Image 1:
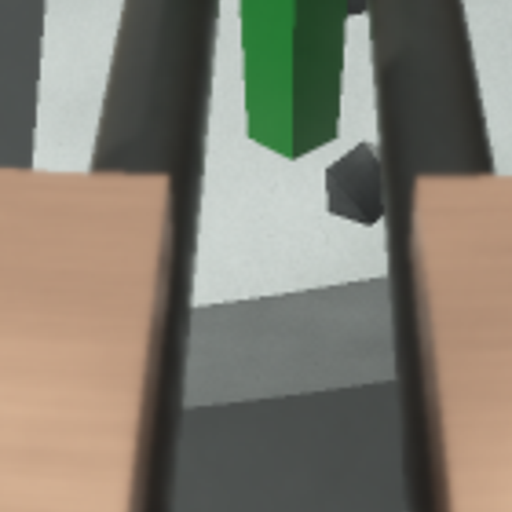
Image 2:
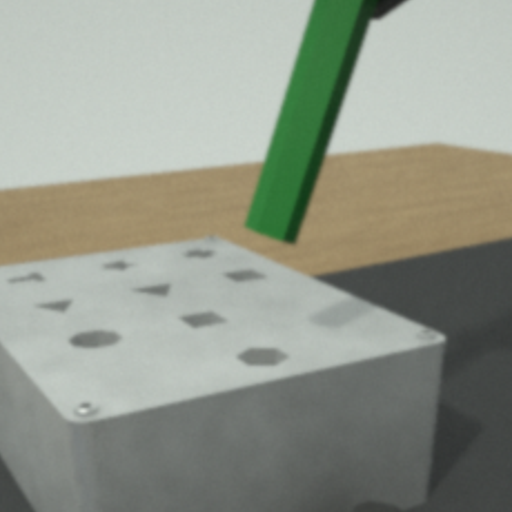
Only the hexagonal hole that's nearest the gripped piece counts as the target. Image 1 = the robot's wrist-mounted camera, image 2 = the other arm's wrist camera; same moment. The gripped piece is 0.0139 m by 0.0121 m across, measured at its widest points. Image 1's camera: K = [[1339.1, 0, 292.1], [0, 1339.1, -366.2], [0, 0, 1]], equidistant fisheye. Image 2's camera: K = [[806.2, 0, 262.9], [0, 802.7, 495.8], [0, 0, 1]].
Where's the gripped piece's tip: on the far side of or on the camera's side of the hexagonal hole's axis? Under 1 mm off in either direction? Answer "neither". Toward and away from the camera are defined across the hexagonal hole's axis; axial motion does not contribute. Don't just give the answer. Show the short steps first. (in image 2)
Image 2: bottom at [269, 235], hexagonal hole at [262, 356]
Image 1: bottom at [292, 115], hexagonal hole at [366, 183]
Let g be the gap along the axis, d the offset away from image 2's camera, and s the offset to the right in image 2
s ≈ 2.1 mm
In image 2 it looks 30.4 mm out along the axis: 0.94 g + 0.35 d = 30.4
In image 1 it looks -2.0 mm across the axis (right is positive): 0.87 d + 0.5 s = -2.0
Solving: g = 33.6 mm, d = -3.5 mm
=> camera's side
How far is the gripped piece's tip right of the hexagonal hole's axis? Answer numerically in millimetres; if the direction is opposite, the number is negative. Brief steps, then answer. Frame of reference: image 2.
Bottom at [269, 235], hexagonal hole at [262, 356]
Gap along the axis ≈ 33.8 mm
Pushed straight in, it lands at [270, 361]
Its miss has a component of 7.6 px right
Scale that way ≈ 3.6 px/mm
Offset = 7.6 / 3.6 = 2.1 mm
=> 2.1
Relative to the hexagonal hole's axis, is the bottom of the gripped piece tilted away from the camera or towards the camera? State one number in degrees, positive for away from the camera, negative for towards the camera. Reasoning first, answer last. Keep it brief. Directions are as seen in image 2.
If it were straight, the gripped piece would be seen about 77° from end-on
It's seen about 86° from end-on
Its top leans 86 - 77 = 9° away from the camera, so its bottom points towards the camera
=> -9
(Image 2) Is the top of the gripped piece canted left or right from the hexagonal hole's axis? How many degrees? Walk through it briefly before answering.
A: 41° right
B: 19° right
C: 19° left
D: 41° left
Bottom at [269, 235]
50 mm back along its center line: [338, 22]
If it were straight, that would be at [269, 6]
The difference has a component of 71.2 px right
At about 4.4 px/mm, that's 71.2 / 4.4 = 16.2 mm
Its top leans asin(16.2 / 50) = 19° that way, so its bottom points left
=> B
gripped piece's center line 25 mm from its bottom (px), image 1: [293, 25]
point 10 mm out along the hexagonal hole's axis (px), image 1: [346, 158]
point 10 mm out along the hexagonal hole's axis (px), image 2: [262, 321]
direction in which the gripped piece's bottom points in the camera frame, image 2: [-0.32, 0.88, 0.36]
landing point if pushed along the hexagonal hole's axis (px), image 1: [368, 205]
